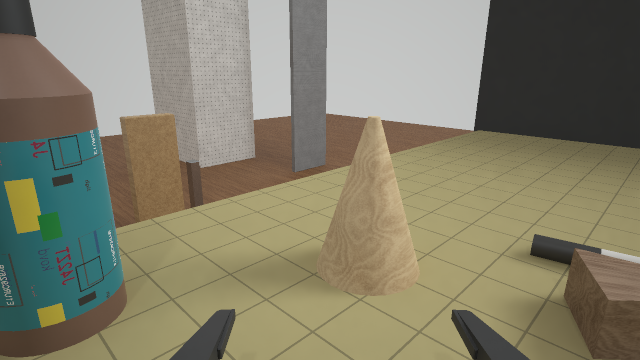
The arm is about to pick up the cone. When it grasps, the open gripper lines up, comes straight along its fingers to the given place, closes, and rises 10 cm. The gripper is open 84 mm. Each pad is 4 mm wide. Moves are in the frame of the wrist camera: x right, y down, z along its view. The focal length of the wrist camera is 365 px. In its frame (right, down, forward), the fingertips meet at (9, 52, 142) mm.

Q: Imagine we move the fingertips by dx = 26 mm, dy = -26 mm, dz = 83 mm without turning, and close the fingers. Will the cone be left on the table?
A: Yes.

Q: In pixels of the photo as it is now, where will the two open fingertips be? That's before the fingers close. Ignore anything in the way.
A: (309, 221) and (445, 221)

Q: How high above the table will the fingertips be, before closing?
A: 43 mm
